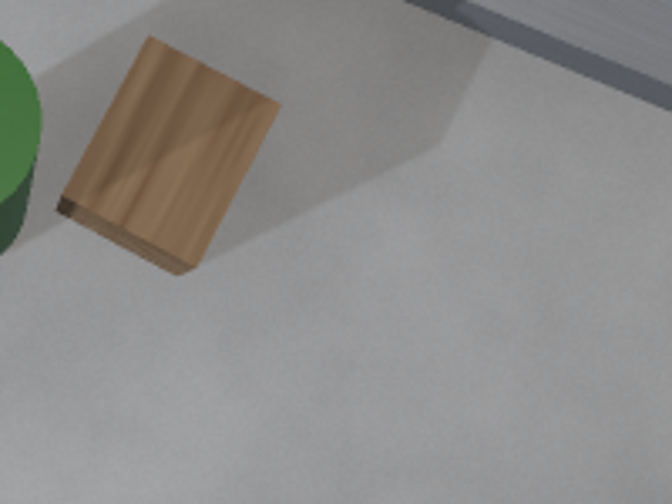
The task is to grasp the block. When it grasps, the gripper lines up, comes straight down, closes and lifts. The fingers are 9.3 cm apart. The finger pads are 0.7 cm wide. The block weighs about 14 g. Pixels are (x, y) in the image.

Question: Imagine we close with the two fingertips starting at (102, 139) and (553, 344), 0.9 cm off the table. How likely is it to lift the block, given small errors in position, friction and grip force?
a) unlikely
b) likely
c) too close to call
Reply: c
